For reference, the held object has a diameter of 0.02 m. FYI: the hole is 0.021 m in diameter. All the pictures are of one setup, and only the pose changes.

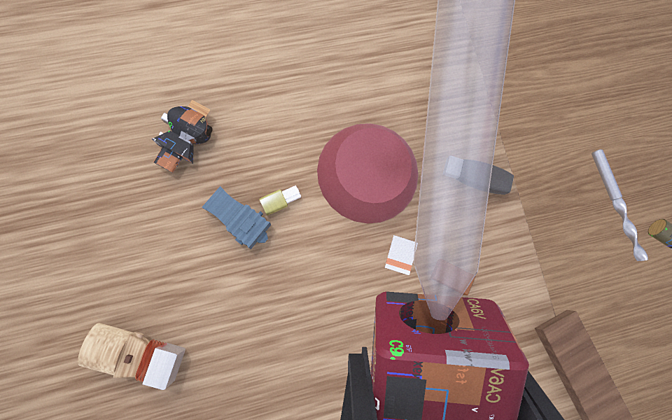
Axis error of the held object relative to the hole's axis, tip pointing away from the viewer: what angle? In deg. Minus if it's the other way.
-4

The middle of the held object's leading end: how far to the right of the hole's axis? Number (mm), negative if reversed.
3.4
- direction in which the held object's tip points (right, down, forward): [-0.04, 0.97, 0.25]

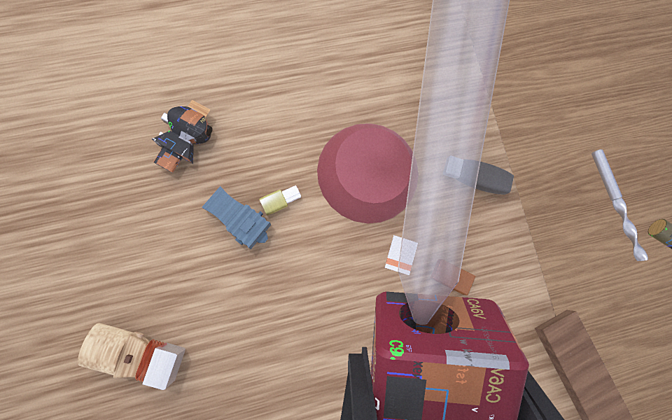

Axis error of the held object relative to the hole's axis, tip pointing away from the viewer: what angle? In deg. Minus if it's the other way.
-1

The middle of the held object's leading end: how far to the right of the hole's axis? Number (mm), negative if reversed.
-2.6
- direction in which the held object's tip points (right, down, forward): [-0.07, 0.95, 0.31]

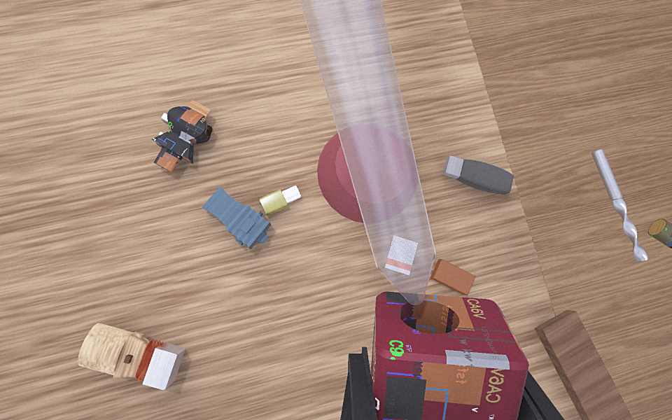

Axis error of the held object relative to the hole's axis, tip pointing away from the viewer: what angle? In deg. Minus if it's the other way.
10

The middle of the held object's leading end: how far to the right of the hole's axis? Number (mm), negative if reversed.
-4.9
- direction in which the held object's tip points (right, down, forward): [0.28, 0.88, 0.39]

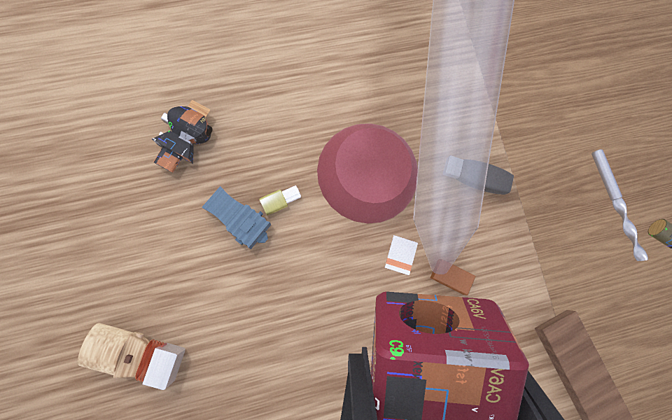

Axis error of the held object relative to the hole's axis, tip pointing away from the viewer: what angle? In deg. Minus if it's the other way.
5

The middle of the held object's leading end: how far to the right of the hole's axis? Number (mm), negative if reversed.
1.6
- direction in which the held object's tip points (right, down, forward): [-0.01, 0.92, 0.39]

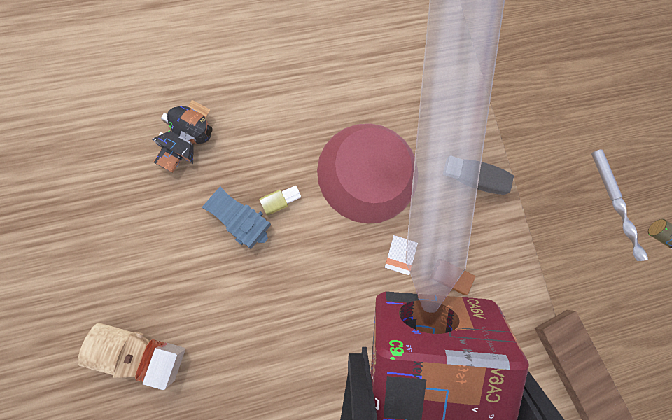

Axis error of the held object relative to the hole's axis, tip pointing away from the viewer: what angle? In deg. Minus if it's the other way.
0

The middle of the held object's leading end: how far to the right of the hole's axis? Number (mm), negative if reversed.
0.0
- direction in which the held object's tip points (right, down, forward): [-0.03, 0.95, 0.32]

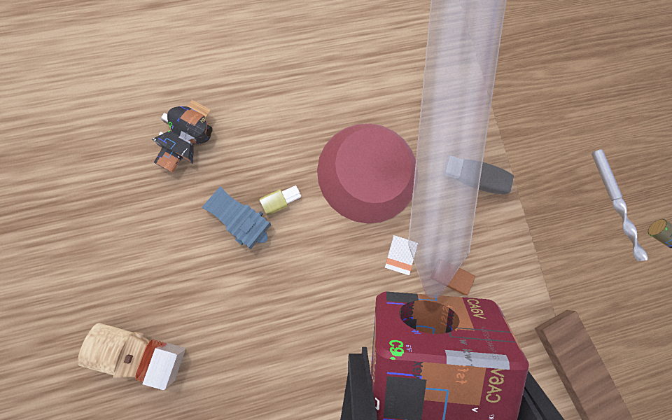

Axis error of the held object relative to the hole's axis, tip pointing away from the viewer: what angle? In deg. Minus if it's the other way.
0

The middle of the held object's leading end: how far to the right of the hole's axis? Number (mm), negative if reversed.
0.4
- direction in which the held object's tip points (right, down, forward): [-0.03, 0.95, 0.32]

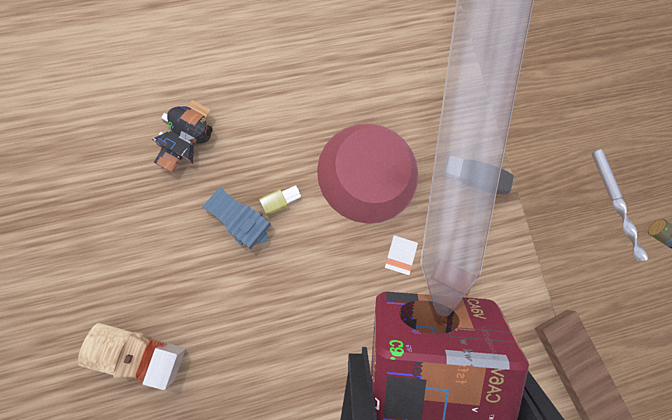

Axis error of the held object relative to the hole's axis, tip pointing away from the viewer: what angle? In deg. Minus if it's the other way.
1

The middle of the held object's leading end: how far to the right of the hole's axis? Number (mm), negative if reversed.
4.5
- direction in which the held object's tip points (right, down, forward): [-0.06, 0.94, 0.33]
